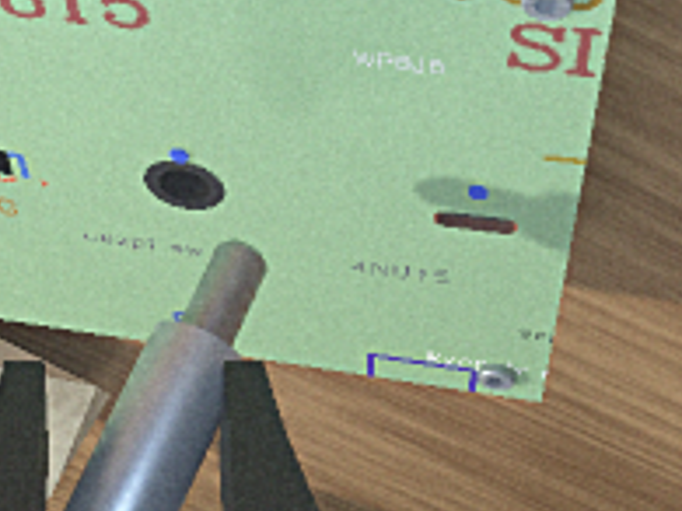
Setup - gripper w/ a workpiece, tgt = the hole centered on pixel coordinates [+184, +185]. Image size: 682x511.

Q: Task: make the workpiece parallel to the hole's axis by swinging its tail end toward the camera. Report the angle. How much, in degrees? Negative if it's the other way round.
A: 8
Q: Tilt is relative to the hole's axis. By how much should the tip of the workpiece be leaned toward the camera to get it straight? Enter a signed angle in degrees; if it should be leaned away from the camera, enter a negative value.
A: -8°
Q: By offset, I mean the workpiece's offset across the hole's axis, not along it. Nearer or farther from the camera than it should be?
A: nearer
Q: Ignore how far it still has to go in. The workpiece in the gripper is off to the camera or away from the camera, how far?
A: To the camera, 9.5 mm.
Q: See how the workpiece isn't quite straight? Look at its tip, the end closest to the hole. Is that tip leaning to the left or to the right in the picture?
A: Right
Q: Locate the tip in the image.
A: [245, 251]
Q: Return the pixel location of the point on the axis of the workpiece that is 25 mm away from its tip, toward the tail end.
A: [136, 480]
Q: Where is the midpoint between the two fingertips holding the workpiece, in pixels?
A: [133, 406]
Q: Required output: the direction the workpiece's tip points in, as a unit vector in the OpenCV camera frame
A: [0.43, -0.78, 0.46]
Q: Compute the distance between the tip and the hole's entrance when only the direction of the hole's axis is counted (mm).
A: 12.0 mm
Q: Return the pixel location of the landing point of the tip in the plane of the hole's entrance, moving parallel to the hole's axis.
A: [267, 153]
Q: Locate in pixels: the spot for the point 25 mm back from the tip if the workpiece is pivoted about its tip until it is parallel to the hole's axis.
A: [191, 487]
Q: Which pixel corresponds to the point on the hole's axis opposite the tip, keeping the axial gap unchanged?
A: [159, 279]
